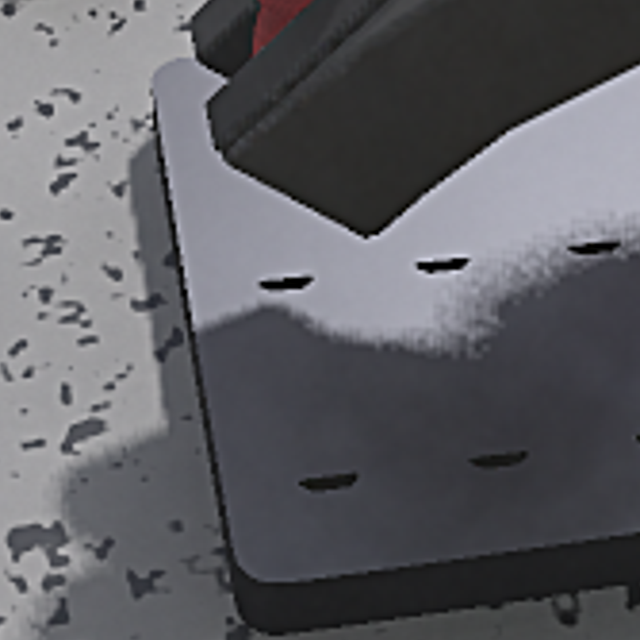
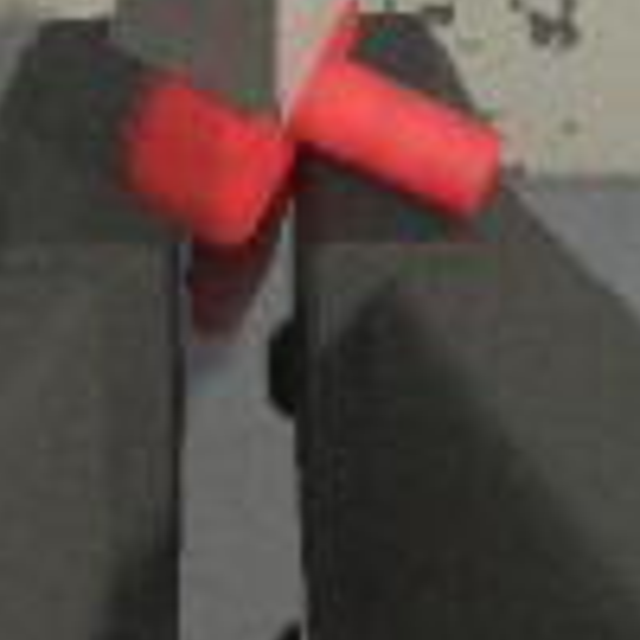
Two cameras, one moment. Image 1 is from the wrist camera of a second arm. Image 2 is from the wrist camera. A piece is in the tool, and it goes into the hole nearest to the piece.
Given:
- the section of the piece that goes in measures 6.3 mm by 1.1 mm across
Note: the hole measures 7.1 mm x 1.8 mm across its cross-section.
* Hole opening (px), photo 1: [286, 284]
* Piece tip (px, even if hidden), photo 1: [296, 193]
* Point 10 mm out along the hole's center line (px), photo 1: [287, 229]
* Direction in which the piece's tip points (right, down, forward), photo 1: [-0.02, 0.66, 0.75]
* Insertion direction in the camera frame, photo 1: [-0.02, 0.66, 0.75]
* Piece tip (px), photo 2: [242, 304]
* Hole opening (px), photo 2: [279, 367]
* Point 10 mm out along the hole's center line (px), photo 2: [281, 330]
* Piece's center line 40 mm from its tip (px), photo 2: [240, 79]
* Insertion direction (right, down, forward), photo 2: [0.02, 0.43, 0.90]
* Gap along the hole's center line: 18.8 mm
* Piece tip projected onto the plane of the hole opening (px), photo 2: [242, 377]
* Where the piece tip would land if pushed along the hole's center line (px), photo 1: [294, 298]

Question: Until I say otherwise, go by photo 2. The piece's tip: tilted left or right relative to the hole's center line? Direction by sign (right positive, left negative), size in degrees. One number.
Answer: 0

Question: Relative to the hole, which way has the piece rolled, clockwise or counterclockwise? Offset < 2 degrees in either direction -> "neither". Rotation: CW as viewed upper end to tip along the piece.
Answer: Clockwise

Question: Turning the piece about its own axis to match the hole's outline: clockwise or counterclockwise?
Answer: Counterclockwise
